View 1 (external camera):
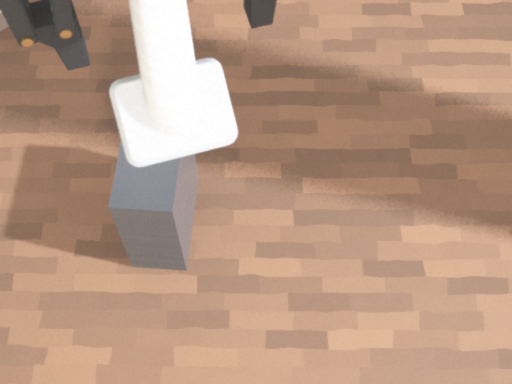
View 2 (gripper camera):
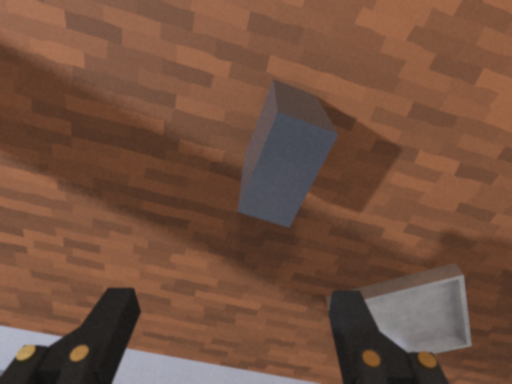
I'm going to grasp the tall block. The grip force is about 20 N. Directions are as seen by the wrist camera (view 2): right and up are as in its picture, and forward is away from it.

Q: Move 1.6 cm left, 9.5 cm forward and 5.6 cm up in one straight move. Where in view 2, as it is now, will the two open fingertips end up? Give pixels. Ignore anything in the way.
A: [167, 167] and [271, 167]

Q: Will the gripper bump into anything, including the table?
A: Yes

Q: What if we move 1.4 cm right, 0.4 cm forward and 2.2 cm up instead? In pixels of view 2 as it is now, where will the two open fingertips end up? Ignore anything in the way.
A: [178, 237] and [364, 239]

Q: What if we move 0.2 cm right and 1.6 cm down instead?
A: [142, 344] and [335, 348]

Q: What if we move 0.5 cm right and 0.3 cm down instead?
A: [152, 308] and [345, 311]

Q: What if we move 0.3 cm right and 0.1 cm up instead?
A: [144, 297] and [337, 300]
